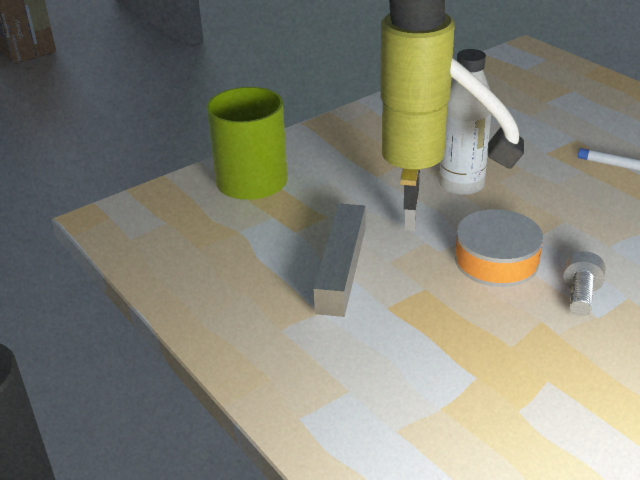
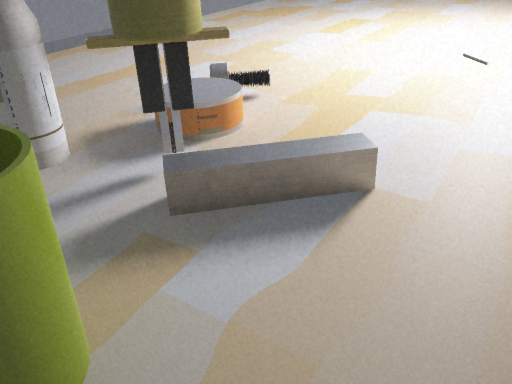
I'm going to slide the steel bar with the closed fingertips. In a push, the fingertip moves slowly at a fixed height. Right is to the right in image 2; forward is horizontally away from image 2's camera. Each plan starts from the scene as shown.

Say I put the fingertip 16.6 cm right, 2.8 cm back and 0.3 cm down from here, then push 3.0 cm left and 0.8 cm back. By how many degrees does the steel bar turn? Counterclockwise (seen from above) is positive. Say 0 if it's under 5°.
0

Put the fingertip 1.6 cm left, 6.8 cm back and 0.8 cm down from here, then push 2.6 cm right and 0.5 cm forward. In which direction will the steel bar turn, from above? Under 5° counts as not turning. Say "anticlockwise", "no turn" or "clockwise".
no turn

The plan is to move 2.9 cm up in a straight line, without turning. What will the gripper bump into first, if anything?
Nothing

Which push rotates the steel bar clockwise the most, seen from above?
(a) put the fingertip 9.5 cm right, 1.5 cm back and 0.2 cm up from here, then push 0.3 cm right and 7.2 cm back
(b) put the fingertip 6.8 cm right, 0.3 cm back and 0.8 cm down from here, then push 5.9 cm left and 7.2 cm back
(a)

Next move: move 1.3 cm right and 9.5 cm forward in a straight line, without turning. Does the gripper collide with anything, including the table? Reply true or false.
true

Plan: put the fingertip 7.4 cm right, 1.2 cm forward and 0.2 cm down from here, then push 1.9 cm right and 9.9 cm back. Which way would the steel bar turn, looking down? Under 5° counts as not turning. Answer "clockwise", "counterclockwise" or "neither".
clockwise

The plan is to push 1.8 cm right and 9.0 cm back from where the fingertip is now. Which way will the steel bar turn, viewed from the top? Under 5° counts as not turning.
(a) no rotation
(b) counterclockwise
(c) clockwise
b

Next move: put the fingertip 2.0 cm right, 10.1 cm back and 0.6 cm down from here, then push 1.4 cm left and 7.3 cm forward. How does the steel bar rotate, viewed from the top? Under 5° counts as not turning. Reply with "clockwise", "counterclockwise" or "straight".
clockwise

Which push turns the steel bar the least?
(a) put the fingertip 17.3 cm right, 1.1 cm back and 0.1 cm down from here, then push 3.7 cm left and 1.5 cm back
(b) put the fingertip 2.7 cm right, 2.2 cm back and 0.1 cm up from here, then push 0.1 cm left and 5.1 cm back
(a)

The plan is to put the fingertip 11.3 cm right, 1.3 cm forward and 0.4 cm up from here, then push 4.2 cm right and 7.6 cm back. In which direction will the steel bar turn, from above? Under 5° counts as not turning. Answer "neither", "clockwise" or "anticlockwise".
clockwise
